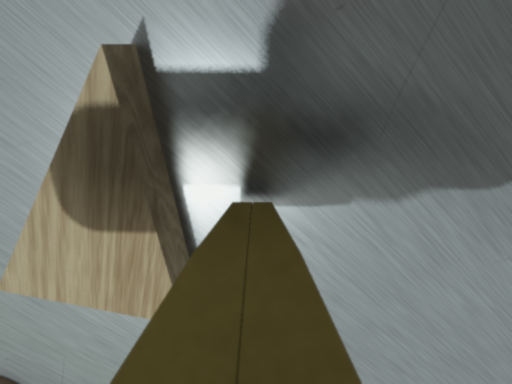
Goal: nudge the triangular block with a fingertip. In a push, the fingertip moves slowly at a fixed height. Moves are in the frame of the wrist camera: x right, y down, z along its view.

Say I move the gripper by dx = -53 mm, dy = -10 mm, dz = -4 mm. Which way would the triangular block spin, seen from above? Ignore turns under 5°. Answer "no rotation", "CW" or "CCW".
CCW

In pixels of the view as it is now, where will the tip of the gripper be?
(92, 180)

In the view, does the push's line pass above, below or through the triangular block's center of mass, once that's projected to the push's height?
Above it

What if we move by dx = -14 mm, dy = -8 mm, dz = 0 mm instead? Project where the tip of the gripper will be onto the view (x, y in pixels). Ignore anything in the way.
(211, 188)
